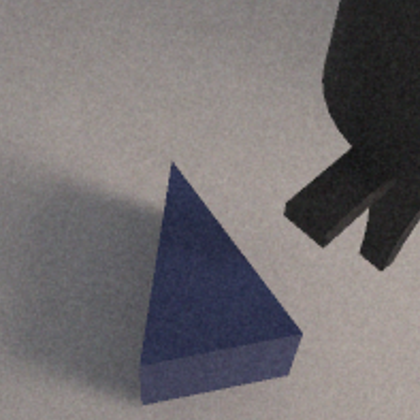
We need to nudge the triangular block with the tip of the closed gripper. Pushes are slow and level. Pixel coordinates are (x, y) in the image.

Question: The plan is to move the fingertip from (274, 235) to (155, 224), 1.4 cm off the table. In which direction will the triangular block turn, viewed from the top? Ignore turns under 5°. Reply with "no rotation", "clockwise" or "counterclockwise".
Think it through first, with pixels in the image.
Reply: In the image, it goes mostly left.
The center of mass is at (201, 304). Projected to the push's height, it's at (200, 308).
The push's line passes above the center of mass.
Pushing left, above the center of mass, turns it counterclockwise.
Answer: counterclockwise
